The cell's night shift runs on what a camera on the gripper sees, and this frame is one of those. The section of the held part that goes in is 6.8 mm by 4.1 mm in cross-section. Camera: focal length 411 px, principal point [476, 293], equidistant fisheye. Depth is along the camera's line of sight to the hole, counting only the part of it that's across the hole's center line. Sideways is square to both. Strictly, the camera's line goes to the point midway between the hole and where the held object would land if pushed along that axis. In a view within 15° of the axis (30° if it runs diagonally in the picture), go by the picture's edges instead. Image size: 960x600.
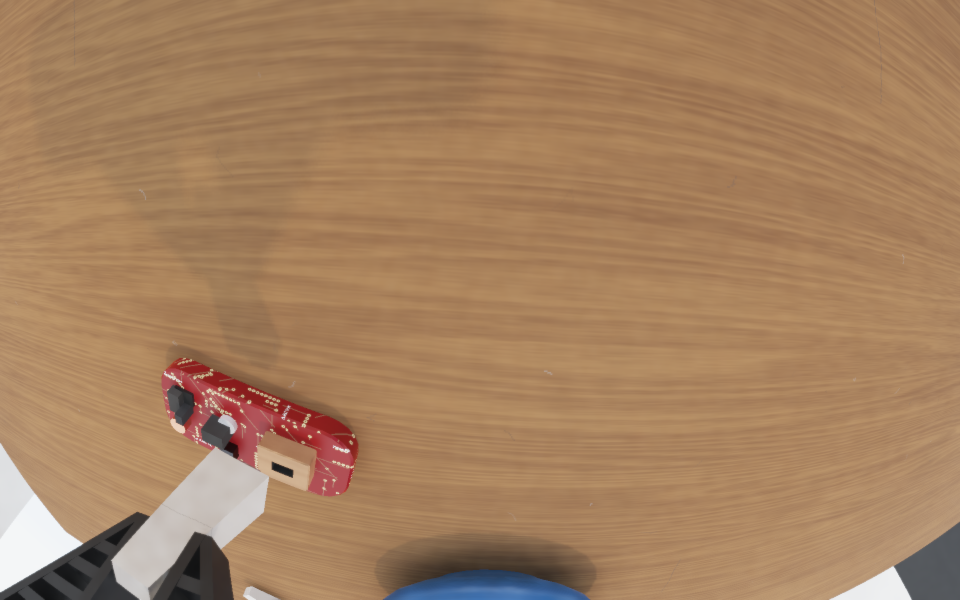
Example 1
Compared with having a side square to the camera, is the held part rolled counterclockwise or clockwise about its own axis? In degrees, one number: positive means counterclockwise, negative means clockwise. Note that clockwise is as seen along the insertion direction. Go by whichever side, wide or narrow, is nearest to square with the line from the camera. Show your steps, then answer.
Across its tip, its midline runs from [238, 465] to [260, 476]
Square to the camera, that would run from [240, 461] to [258, 480]
So it's rolled about 28° counterclockwise
So: 28
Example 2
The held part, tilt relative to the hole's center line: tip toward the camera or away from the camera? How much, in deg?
Away, 17°
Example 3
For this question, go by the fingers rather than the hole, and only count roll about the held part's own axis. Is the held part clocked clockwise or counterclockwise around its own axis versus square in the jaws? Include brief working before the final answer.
Across its tip, its midline runs from [238, 465] to [260, 476]
Square in the fingers, that would run from [239, 468] to [260, 472]
So it's rolled about 20° clockwise
So: Clockwise
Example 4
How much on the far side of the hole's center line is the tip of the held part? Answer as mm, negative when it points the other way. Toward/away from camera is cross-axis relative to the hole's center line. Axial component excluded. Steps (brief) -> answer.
Tip at [249, 470], hole at [282, 469]
Gap along the axis ≈ 11.7 mm
Pushed straight in, it lands at [266, 441]
Its miss has a component of 16.4 px toward the camera
Scale that way ≈ 1.84 px/mm
Offset = 16.4 / 1.84 = 8.9 mm
So: -8.9
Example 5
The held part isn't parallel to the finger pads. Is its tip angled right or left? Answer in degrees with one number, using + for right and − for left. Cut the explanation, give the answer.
1
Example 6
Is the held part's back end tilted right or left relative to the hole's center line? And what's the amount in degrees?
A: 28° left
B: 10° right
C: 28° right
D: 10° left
D
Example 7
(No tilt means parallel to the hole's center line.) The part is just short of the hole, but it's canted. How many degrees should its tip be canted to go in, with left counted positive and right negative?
+10°
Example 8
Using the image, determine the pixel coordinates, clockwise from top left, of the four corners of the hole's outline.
[271, 461], [293, 469], [293, 478], [271, 469]
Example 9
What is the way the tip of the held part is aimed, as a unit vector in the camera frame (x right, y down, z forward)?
[0.01, -0.09, 1.00]
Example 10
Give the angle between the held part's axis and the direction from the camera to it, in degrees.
44°
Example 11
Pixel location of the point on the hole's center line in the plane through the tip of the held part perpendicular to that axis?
[267, 499]
